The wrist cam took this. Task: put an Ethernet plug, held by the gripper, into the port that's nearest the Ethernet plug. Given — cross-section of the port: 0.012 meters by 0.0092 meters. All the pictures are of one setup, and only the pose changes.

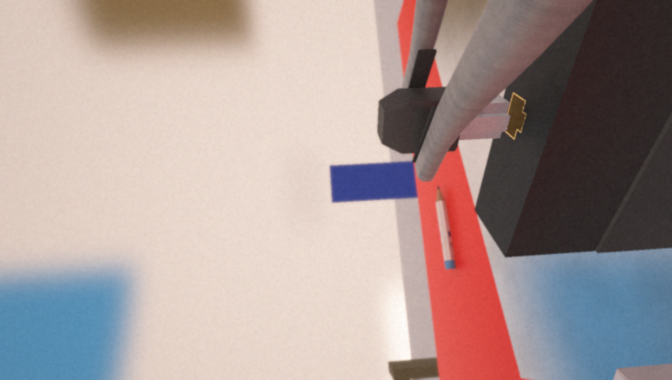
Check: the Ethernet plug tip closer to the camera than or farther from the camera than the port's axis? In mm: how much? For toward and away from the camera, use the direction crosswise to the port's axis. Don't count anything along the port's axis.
0.0 mm
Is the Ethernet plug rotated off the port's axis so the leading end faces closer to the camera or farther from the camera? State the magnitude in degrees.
0°
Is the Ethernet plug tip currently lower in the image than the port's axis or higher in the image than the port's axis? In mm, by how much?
0.0 mm
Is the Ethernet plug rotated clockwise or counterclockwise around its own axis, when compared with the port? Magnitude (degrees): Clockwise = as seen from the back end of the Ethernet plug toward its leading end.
0°
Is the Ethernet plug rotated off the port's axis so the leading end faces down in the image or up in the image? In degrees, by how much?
0°
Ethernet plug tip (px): (500,116)
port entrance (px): (513,116)
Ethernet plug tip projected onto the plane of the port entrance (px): (513,116)

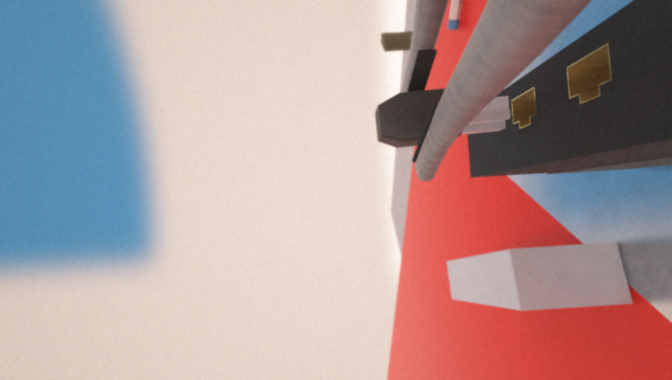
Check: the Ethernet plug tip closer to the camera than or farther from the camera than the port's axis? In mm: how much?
farther, 3.8 mm
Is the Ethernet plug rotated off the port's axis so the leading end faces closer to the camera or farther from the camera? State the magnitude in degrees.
closer, 1°
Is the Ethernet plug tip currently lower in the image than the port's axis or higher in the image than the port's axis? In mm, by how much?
lower, 1.1 mm
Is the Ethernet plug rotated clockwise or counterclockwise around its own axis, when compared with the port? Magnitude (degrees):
clockwise, 2°
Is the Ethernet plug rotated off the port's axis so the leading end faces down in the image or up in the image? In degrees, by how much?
up, 2°
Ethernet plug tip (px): (500,111)
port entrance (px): (523,106)
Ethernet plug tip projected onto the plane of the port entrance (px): (516,110)

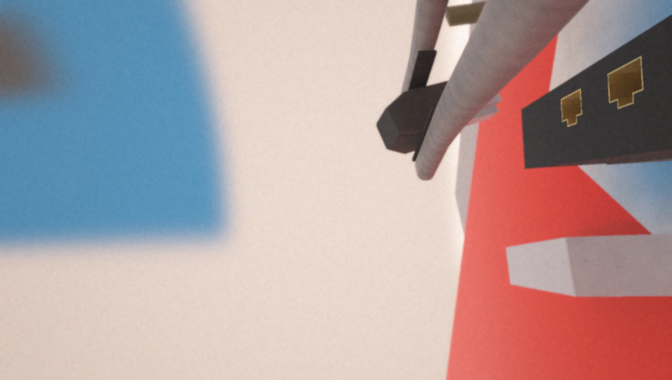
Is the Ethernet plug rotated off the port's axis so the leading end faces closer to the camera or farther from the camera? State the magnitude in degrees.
farther, 29°
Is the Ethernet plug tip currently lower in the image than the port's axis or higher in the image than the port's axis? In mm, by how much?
higher, 4.3 mm
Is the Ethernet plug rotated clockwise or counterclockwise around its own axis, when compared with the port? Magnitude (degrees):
counterclockwise, 14°
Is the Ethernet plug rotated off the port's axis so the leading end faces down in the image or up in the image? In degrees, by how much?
up, 9°
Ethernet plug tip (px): (487,100)
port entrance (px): (571,106)
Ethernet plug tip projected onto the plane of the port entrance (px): (570,92)

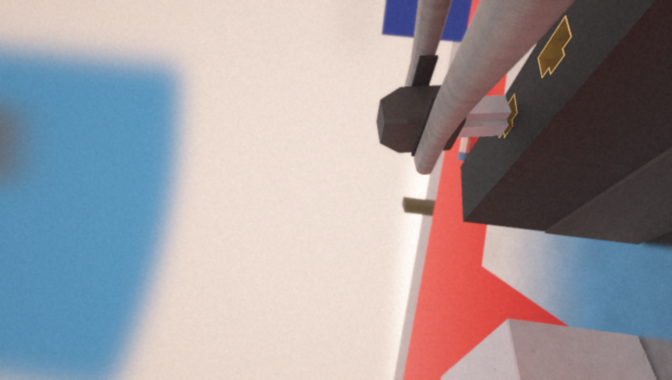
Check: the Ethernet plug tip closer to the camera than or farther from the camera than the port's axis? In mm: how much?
closer, 1.5 mm
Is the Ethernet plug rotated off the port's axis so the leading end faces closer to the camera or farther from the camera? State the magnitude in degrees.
farther, 8°
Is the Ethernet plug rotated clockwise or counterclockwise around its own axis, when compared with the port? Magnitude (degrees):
0°
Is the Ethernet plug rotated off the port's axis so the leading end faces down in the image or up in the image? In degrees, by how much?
up, 8°
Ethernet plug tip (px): (500,116)
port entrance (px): (506,116)
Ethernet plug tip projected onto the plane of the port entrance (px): (508,116)

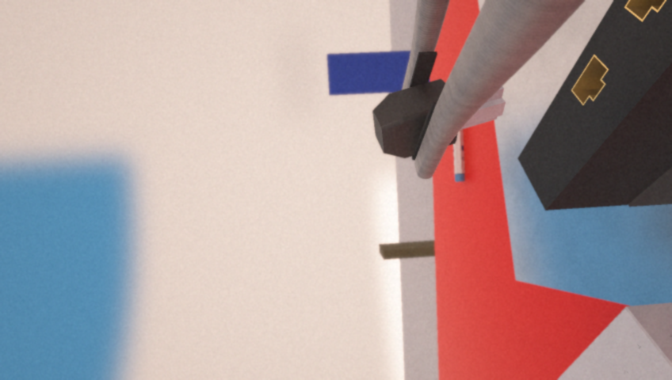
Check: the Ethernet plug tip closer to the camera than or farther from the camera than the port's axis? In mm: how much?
farther, 2.6 mm
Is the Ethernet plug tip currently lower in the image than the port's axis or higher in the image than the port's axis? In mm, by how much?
lower, 3.9 mm
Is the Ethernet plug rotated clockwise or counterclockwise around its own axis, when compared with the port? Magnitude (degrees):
counterclockwise, 2°
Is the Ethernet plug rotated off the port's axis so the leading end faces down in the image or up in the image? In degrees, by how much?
up, 13°
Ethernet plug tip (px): (495,98)
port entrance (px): (588,80)
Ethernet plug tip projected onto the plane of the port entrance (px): (580,93)

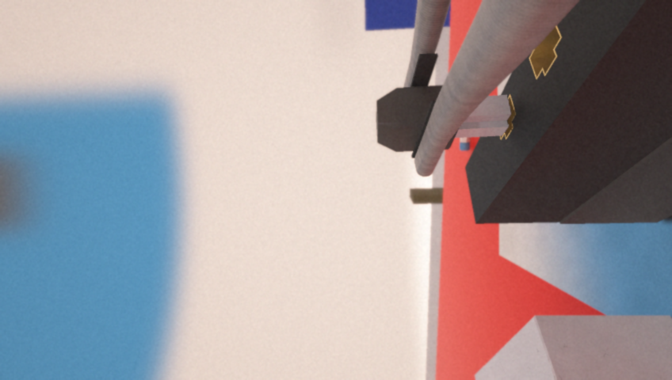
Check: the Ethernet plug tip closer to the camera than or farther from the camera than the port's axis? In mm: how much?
closer, 2.9 mm
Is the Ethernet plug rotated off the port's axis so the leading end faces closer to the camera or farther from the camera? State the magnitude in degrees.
0°
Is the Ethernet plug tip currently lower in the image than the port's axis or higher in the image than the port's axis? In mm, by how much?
higher, 0.8 mm
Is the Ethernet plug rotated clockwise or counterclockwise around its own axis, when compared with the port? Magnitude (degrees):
clockwise, 6°
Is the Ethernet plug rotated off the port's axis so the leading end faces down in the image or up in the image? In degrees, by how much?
up, 1°
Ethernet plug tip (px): (502,115)
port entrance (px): (505,118)
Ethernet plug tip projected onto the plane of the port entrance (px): (509,115)

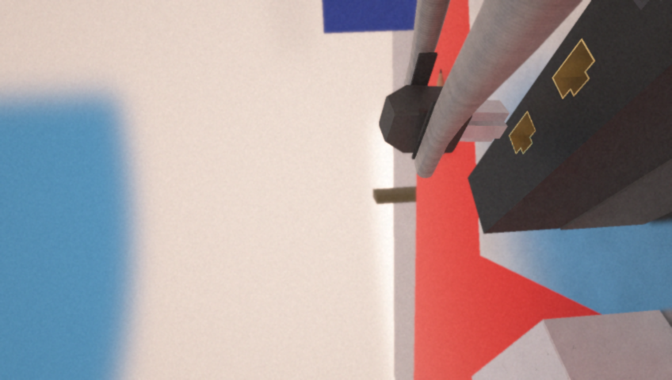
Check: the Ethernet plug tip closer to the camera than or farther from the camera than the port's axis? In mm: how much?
farther, 2.9 mm
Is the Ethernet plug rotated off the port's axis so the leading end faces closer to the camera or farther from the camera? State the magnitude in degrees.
farther, 9°
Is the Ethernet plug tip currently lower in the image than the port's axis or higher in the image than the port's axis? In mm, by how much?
higher, 4.2 mm
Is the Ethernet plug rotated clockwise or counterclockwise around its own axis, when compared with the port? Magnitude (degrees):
counterclockwise, 12°
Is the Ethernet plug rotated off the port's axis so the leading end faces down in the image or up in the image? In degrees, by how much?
down, 3°
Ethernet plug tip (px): (496,121)
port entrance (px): (521,133)
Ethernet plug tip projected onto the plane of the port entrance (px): (516,120)

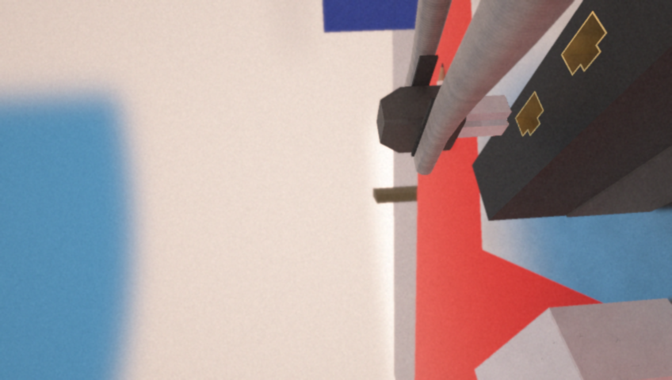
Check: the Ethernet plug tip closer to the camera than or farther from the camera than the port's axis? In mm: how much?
0.0 mm
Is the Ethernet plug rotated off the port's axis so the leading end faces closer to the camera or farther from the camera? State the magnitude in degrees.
0°
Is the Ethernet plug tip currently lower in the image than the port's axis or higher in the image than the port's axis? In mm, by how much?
0.0 mm
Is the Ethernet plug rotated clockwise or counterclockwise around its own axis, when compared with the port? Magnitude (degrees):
0°
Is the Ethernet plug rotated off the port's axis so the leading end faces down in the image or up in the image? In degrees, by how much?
0°
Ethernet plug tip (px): (500,116)
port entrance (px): (528,114)
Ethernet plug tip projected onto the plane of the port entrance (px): (528,114)
